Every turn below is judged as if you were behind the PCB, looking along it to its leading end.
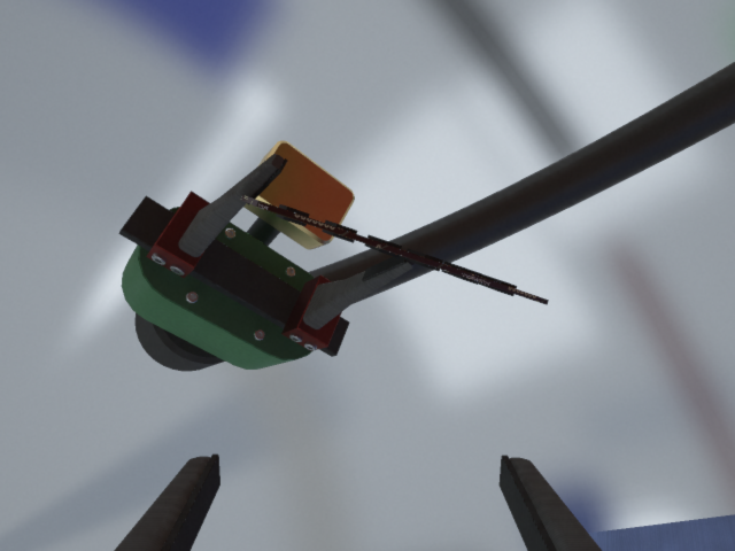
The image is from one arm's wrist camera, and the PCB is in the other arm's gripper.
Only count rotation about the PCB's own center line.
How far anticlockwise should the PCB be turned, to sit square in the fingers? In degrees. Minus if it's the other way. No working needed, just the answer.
16
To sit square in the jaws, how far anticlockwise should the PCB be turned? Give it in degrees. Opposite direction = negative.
16
